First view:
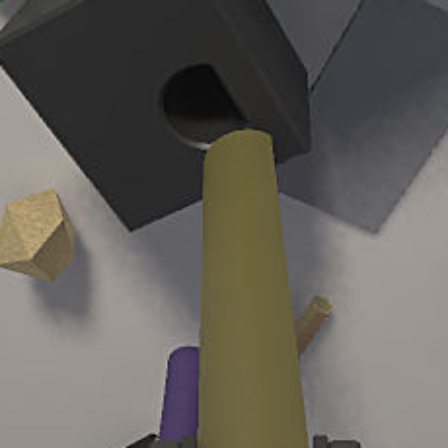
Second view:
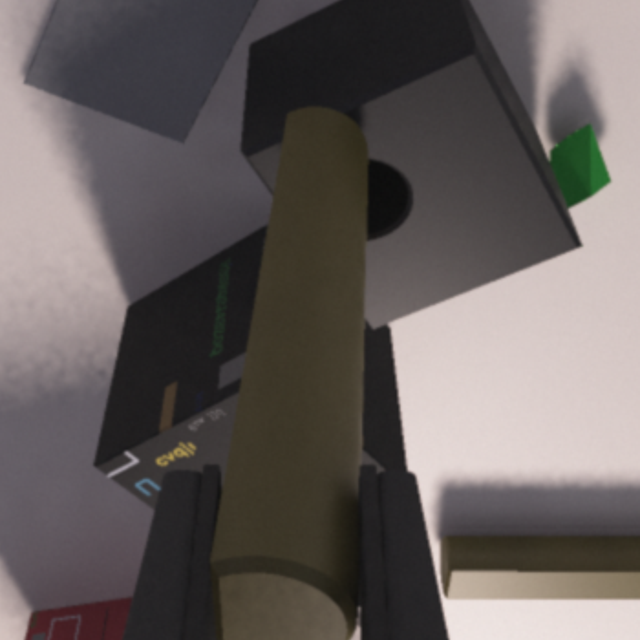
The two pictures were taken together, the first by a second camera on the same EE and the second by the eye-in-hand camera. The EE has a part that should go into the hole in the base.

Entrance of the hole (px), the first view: (206, 107)
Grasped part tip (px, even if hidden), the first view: (246, 163)
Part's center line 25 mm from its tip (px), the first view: (250, 228)
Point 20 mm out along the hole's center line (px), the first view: (198, 151)
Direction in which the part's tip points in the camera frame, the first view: [-0.07, -0.48, 0.88]
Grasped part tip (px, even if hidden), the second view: (317, 147)
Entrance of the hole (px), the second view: (359, 201)
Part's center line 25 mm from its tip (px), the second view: (308, 223)
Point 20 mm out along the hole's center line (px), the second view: (366, 265)
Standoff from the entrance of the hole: 0.9 mm
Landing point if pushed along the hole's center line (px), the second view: (317, 144)
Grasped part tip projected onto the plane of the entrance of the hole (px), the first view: (246, 161)

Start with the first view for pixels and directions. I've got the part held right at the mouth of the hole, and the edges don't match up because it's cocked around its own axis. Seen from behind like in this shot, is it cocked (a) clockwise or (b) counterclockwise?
a

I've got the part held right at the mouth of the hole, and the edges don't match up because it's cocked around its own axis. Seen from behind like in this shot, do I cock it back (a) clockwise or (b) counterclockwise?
b

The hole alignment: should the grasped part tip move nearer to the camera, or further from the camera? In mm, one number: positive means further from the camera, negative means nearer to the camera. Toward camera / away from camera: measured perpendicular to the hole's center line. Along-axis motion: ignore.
-13.8

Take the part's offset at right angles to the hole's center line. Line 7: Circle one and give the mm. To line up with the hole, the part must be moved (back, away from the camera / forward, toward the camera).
Forward, toward the camera, 13.8 mm

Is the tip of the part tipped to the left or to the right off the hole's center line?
Left

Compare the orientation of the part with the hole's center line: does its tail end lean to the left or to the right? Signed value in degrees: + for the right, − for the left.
5

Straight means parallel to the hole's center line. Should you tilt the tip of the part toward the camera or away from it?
away

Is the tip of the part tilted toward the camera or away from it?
toward
